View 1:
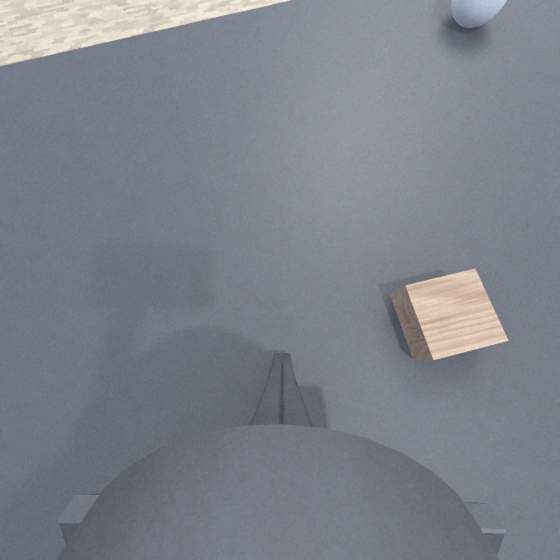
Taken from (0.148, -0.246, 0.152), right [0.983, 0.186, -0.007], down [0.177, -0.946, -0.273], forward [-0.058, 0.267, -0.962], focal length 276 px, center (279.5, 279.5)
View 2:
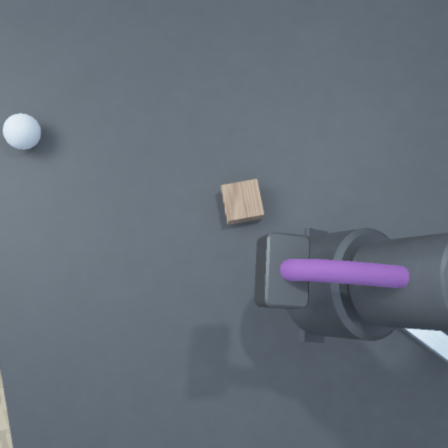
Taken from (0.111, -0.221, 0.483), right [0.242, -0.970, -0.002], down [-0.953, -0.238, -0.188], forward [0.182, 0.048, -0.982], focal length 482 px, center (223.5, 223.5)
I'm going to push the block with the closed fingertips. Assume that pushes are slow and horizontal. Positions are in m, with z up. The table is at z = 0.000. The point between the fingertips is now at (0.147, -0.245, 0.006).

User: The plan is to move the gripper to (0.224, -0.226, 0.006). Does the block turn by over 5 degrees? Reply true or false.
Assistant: true

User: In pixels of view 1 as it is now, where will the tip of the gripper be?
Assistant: (436, 346)

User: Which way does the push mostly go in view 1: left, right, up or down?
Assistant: right

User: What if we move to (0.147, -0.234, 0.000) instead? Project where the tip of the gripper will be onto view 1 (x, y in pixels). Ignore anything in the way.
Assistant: (285, 335)
